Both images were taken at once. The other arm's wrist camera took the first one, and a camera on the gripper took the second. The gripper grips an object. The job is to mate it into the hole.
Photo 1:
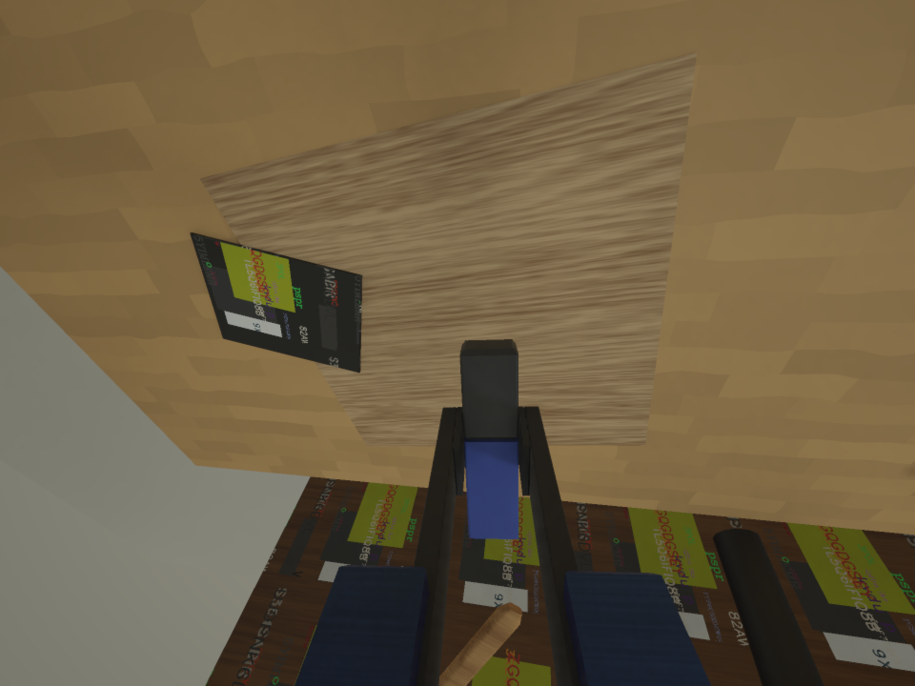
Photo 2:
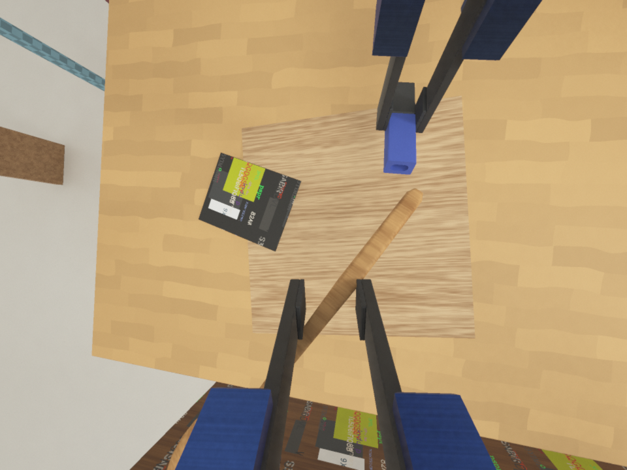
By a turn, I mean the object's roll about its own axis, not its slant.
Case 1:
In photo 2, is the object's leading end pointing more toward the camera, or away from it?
Away
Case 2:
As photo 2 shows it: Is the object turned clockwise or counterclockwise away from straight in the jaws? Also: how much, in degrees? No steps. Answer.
0.6° clockwise
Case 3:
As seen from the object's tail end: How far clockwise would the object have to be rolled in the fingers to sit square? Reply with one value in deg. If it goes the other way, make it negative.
-0.6
